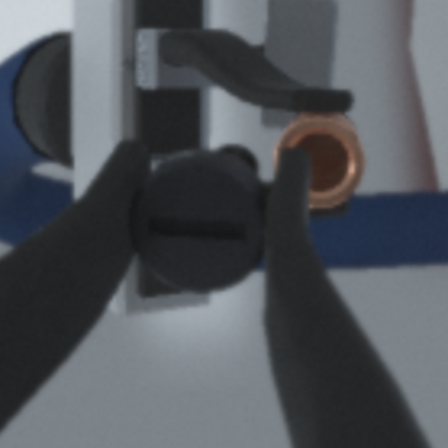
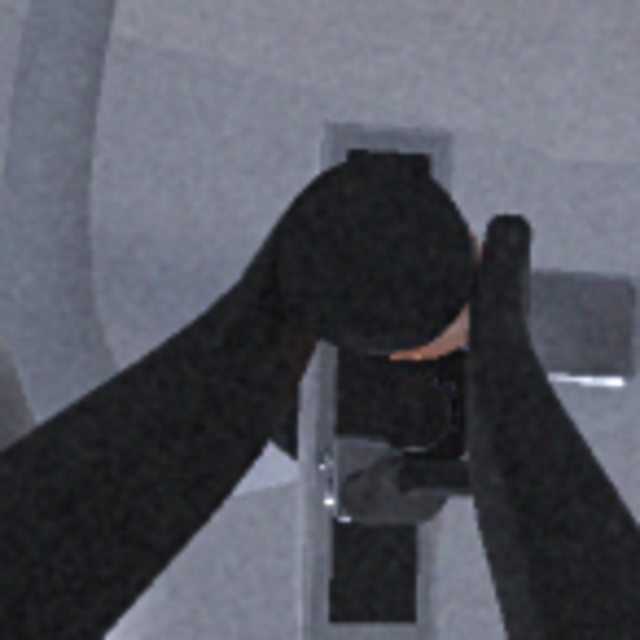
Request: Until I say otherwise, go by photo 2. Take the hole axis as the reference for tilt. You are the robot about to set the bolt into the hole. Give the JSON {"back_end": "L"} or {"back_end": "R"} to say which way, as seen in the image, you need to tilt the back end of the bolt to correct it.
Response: {"back_end": "R"}
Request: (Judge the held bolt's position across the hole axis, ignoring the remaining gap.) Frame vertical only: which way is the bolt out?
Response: Toward the bottom
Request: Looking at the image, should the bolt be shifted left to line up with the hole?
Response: No
